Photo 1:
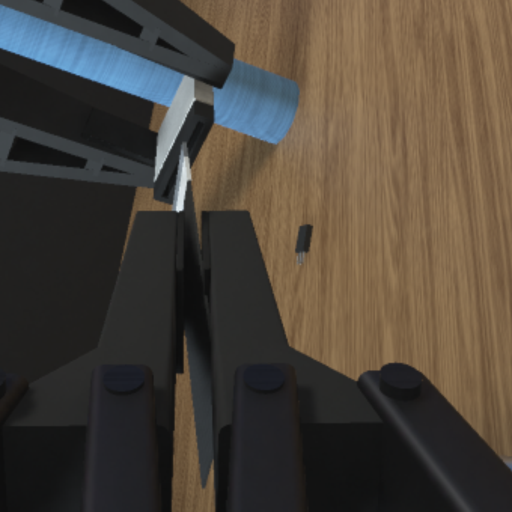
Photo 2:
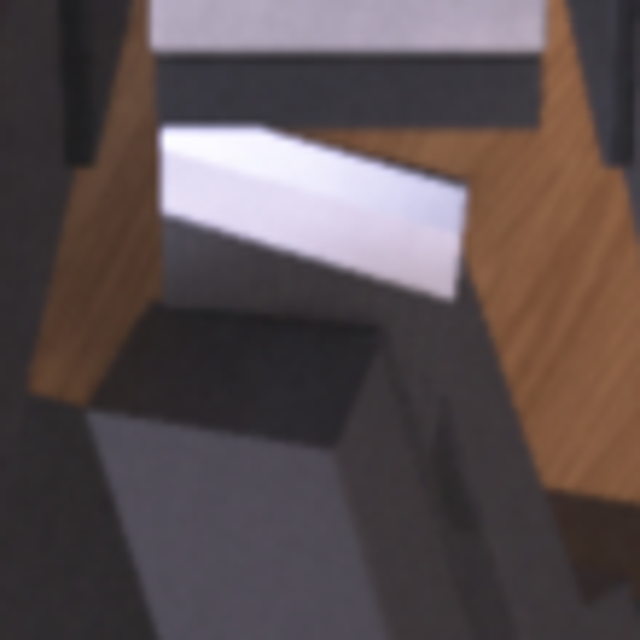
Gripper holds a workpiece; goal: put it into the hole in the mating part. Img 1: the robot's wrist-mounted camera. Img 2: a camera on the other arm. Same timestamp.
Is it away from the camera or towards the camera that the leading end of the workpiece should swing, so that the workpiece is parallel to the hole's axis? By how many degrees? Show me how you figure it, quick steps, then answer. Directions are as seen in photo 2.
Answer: Leading end at (311, 140)
10 mm back along its center line: (305, 248)
If it were straight, that would be at (313, 267)
The difference has a component of 18.6 px away from the camera
At about 13.92 px/mm, that's 18.6 / 13.92 = 1.3 mm
Its back end leans asin(1.3 / 10) = 7° that way, so its leading end points towards the camera
Answer: 7 deg away
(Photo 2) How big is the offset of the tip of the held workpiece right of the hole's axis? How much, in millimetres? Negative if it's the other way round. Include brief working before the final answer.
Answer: Leading end at (311, 140), hole at (349, 101)
Gap along the axis ≈ 3.0 mm
Pushed straight in, it lands at (311, 100)
Its miss has a component of 37.6 px left
Scale that way ≈ 16.69 px/mm
Offset = 37.6 / 16.69 = 2.3 mm
Answer: -2.3
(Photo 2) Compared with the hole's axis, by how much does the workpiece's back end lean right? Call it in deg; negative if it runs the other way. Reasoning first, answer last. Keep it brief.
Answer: Leading end at (311, 140)
10 mm back along its center line: (305, 248)
If it were straight, that would be at (313, 267)
The difference has a component of 7.7 px left
At about 15.89 px/mm, that's 7.7 / 15.89 = 0.5 mm
Its back end leans asin(0.5 / 10) = 3° that way, so its leading end points right
Answer: -3
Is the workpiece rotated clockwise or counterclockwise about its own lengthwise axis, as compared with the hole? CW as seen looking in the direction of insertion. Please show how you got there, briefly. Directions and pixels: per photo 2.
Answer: Across its leading end, its midline runs from (165, 98) to (465, 184)
Matched to the hole, that would run from (154, 134) to (468, 146)
So it's rolled about 15° counterclockwise
Answer: counterclockwise
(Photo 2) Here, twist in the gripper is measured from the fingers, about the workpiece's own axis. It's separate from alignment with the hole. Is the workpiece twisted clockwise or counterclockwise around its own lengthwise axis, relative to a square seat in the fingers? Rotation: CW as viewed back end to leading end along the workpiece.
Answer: clockwise
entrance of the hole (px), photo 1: (182, 161)
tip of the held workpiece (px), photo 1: (178, 179)
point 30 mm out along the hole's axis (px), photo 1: (180, 274)
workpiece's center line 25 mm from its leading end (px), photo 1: (191, 283)
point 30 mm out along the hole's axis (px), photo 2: (349, 467)
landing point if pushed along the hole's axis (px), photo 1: (178, 169)
